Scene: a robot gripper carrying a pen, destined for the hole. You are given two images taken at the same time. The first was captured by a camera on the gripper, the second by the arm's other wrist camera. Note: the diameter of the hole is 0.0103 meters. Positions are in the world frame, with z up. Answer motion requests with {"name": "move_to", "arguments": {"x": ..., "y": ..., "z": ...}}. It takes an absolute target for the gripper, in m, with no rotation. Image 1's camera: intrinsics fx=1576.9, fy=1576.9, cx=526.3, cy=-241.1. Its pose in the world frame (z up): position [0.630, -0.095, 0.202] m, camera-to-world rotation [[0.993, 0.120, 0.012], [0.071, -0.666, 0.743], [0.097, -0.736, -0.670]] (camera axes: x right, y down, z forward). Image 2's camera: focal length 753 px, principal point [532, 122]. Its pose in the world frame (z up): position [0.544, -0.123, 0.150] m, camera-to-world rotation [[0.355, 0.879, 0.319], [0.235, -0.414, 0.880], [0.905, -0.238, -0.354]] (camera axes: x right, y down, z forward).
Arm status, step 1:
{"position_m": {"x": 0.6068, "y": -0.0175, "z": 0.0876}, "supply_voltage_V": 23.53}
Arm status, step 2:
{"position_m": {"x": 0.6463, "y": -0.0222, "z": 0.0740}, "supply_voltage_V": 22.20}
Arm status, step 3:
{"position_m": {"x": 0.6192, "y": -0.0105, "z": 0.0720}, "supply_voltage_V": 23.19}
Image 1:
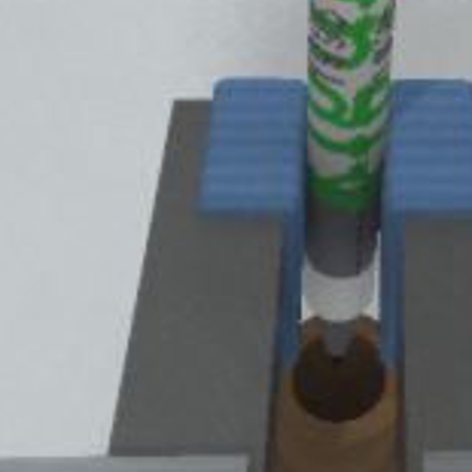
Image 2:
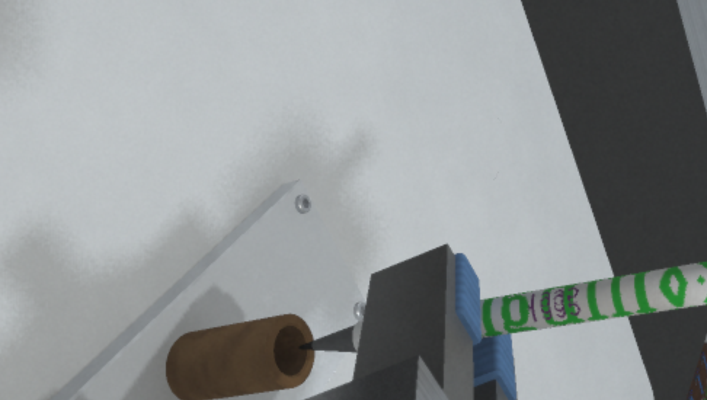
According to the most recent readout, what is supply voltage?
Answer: 23.19 V

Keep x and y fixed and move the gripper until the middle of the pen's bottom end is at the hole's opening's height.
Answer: {"name": "move_to", "arguments": {"x": 0.6192, "y": -0.0105, "z": 0.0697}}

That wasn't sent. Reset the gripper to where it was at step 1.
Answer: {"name": "move_to", "arguments": {"x": 0.6068, "y": -0.0175, "z": 0.0876}}
